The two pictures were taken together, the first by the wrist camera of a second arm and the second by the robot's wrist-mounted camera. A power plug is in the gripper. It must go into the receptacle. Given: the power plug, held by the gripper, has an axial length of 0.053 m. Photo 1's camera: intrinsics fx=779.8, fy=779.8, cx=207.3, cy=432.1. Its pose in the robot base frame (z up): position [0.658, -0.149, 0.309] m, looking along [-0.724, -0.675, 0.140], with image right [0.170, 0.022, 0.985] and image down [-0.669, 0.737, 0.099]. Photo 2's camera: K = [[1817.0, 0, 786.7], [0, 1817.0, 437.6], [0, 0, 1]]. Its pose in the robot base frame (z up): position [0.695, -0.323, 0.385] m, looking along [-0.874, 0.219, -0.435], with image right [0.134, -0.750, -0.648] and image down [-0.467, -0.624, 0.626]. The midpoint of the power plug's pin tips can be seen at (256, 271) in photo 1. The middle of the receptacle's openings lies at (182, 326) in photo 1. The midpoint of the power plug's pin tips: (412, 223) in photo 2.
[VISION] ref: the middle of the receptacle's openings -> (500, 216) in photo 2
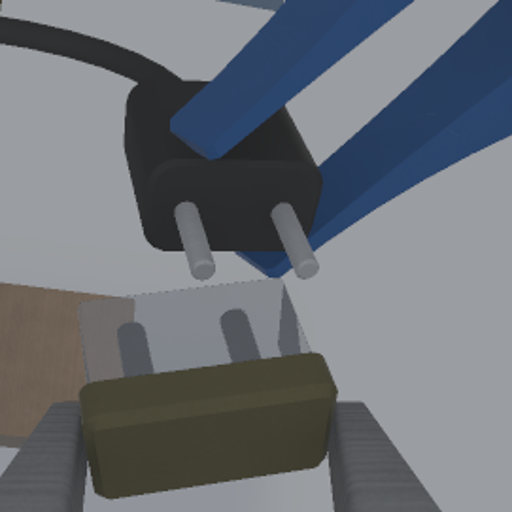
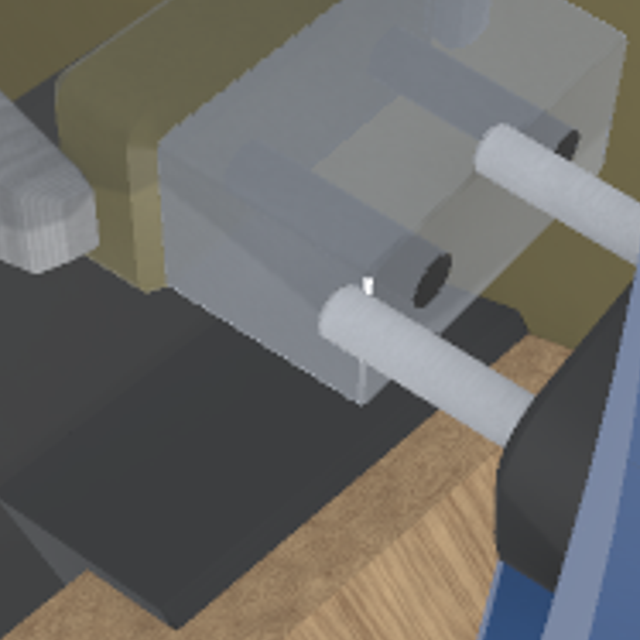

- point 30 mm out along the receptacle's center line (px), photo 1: (158, 231)
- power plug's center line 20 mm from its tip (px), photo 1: (233, 207)
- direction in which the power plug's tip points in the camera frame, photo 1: [0.19, 0.74, -0.64]
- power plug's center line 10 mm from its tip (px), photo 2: (521, 289)
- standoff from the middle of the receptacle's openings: 0.1 mm
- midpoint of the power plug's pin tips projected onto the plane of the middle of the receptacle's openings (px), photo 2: (410, 222)
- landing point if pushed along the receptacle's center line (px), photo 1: (256, 272)

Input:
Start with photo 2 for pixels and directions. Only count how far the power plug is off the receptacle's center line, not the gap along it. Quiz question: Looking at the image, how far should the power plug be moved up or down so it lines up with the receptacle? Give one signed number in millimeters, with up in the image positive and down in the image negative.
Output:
+4.1 mm

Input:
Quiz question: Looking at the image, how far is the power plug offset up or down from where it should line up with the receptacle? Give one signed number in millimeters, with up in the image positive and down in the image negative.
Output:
-4.1 mm

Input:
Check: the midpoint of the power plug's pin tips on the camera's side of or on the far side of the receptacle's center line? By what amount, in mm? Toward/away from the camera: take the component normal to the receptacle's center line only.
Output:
camera's side, 16.4 mm

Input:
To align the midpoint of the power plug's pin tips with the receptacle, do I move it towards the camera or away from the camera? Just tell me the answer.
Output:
away

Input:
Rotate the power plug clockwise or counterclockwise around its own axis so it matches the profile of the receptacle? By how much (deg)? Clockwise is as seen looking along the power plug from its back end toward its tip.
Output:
clockwise, 8°

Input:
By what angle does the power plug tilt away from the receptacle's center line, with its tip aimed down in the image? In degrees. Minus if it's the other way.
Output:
0

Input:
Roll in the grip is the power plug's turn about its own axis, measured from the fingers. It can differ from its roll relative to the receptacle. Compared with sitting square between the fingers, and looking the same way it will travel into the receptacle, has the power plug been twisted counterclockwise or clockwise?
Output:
counterclockwise

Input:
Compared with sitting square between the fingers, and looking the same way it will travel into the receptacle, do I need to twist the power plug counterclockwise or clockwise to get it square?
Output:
clockwise

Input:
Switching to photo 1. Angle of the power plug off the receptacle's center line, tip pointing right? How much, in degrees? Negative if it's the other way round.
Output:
0
